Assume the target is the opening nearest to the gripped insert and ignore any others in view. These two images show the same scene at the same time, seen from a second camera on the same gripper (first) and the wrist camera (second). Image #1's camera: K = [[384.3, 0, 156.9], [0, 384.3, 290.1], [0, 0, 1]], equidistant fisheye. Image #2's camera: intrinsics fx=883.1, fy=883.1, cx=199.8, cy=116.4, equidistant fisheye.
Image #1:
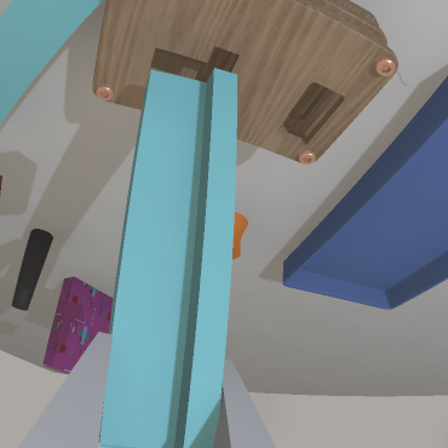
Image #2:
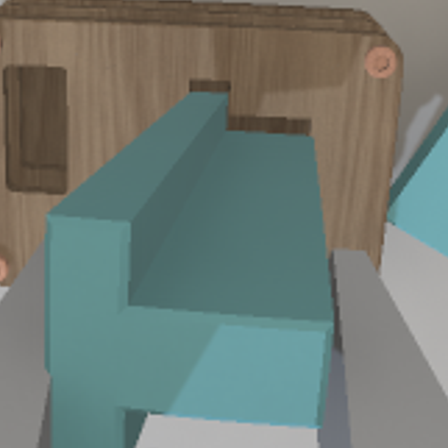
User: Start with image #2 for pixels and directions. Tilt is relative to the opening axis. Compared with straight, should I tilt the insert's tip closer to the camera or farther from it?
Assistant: Closer to the camera.

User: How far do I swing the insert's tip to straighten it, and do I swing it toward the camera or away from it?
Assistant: 10°, toward the camera

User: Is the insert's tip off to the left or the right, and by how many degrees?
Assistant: The right, 4°
